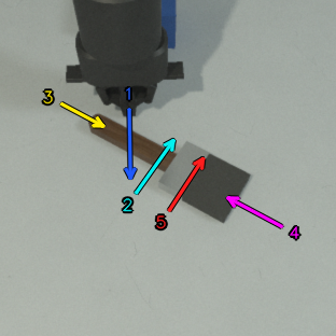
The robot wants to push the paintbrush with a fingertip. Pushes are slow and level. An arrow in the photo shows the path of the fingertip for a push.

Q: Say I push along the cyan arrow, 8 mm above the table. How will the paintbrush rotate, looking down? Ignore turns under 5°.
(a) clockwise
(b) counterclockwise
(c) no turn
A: a
